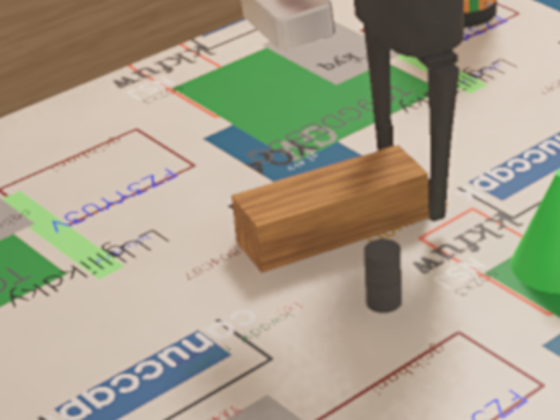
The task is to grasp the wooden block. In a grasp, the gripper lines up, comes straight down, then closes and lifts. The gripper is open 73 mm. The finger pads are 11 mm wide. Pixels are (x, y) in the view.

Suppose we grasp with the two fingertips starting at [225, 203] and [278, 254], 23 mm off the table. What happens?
It's held firmly, and lifts cleanly.
